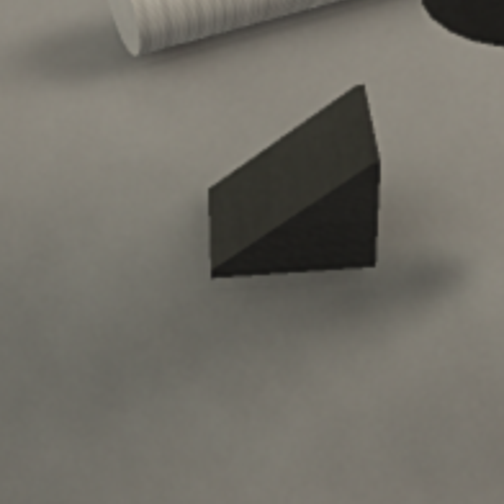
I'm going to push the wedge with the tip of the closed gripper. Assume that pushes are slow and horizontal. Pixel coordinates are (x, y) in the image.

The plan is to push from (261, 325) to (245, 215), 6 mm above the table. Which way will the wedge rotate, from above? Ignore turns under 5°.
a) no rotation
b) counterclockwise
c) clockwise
c

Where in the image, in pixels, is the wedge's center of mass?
(311, 195)

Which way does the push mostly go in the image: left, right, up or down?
up
